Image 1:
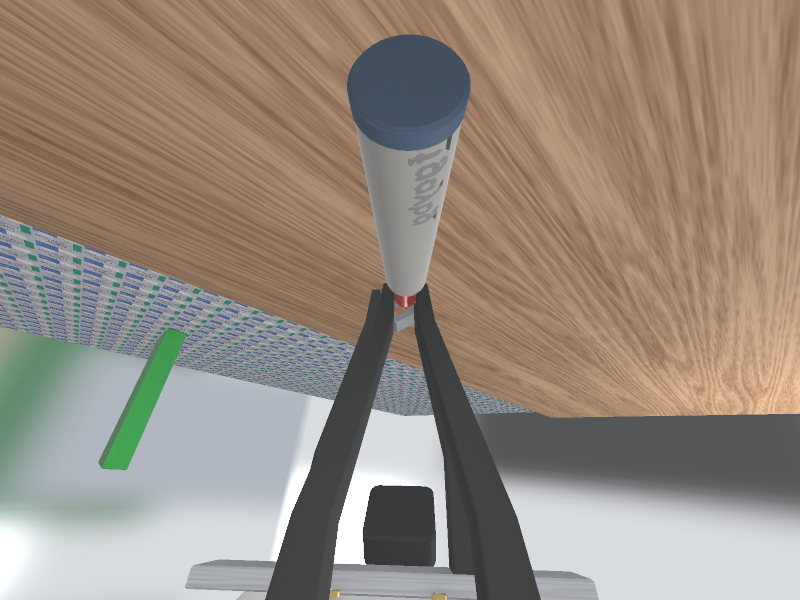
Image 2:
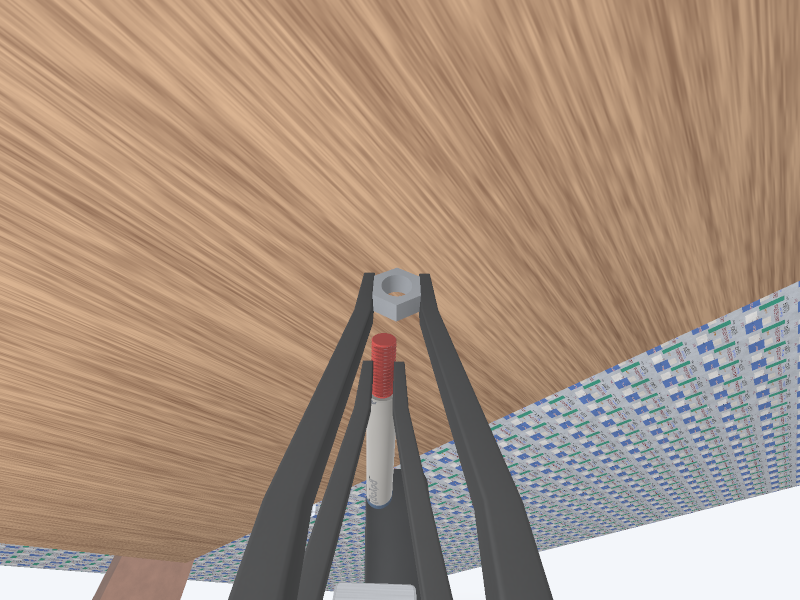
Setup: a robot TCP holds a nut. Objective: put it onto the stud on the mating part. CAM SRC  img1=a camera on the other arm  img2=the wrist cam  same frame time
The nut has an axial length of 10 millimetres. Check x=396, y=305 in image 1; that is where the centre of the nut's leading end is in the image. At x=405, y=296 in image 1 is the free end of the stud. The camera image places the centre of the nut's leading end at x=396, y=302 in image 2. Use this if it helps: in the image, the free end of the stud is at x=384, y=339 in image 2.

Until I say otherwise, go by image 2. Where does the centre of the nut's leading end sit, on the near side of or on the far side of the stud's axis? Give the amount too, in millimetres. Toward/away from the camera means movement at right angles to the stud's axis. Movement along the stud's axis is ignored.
0.3 mm to the near side
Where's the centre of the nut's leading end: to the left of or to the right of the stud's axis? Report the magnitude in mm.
4.9 mm right
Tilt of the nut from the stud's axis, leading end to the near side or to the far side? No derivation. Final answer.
far side
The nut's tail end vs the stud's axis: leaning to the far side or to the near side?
near side
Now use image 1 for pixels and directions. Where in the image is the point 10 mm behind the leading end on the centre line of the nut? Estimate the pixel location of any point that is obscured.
x=397, y=315
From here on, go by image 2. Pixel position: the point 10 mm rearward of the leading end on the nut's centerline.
x=396, y=285
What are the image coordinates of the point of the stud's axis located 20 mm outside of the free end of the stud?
x=385, y=299
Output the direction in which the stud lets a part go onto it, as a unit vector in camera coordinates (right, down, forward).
[-0.05, 0.91, 0.42]
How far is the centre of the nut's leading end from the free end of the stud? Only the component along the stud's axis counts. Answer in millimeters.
19.2 mm
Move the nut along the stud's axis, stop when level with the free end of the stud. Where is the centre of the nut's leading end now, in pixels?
x=394, y=339
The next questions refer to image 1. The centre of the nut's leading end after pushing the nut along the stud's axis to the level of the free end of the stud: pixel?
x=395, y=297
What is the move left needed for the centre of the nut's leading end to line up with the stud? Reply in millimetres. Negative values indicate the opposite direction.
-4.9
